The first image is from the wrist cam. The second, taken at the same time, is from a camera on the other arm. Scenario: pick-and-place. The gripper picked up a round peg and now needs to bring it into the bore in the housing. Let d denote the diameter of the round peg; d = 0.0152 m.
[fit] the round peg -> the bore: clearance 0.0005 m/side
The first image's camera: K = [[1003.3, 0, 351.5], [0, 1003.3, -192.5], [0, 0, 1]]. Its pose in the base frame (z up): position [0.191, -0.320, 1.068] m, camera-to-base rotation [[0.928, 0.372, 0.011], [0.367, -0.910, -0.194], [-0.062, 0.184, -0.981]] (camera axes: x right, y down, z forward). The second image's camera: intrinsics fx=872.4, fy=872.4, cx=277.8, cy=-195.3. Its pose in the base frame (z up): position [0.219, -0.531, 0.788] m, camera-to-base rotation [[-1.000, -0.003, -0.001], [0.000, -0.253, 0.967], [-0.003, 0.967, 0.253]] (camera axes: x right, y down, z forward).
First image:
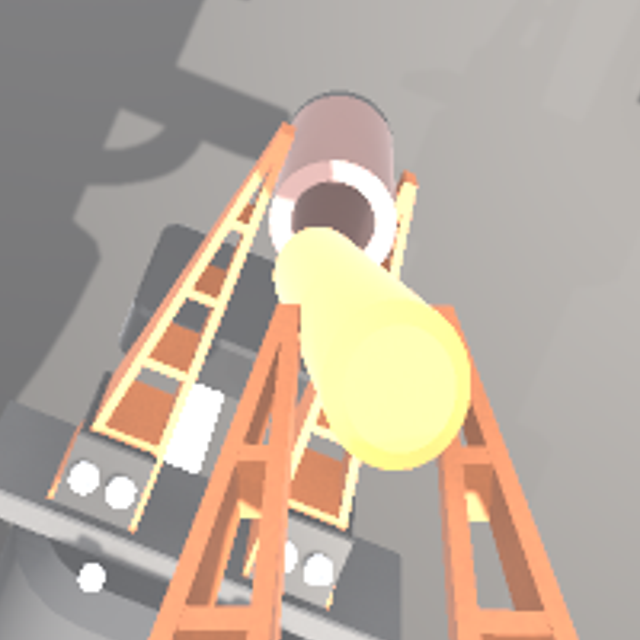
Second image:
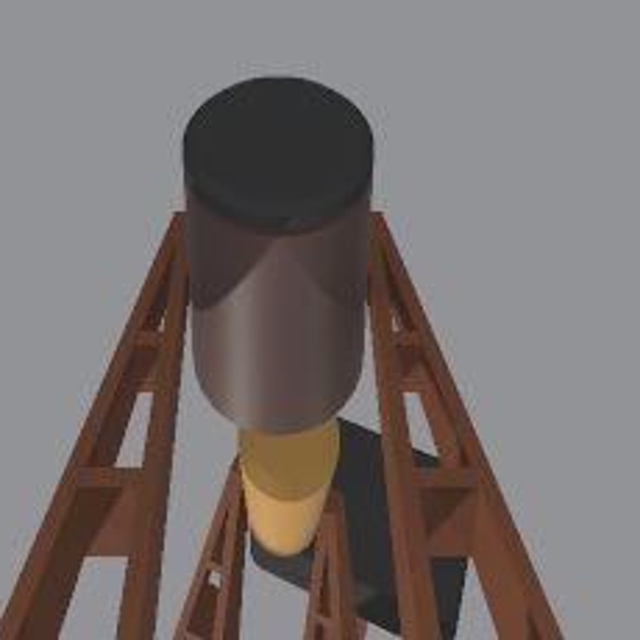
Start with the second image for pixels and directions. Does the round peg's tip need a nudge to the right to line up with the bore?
No
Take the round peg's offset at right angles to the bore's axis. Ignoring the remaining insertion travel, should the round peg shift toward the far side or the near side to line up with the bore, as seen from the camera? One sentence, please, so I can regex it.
It should shift toward the far side.
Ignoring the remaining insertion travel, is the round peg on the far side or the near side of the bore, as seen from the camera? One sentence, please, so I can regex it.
It is on the near side.
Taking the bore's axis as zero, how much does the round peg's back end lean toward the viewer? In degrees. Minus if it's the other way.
-23
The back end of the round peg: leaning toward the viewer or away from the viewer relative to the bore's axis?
Away
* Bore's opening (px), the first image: [332, 222]
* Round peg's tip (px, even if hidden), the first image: [316, 272]
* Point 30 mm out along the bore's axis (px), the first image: [325, 312]
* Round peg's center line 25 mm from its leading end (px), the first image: [333, 294]
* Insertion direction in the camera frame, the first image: [0.02, -0.07, 1.00]
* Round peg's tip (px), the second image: [288, 434]
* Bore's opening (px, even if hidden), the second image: [278, 347]
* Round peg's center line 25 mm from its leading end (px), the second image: [286, 464]
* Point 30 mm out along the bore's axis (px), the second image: [278, 482]
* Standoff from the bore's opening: 15 mm
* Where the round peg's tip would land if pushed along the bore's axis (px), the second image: [289, 361]
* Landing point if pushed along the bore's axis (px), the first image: [321, 229]
